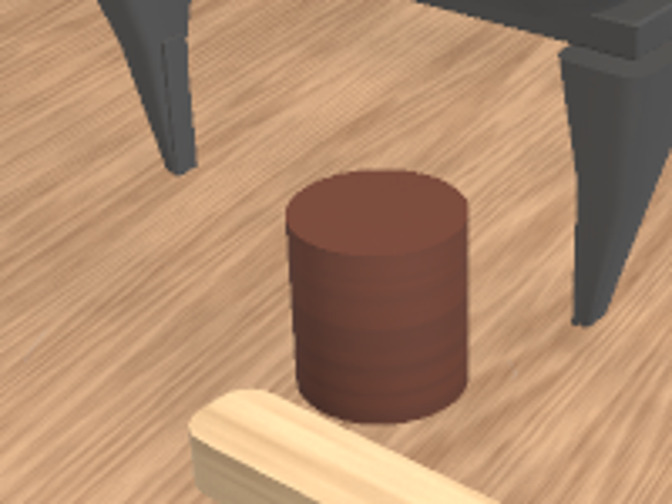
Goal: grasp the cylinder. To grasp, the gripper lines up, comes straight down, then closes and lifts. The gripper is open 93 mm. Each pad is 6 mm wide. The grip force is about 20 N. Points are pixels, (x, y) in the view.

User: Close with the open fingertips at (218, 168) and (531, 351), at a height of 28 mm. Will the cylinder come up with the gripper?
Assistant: Yes
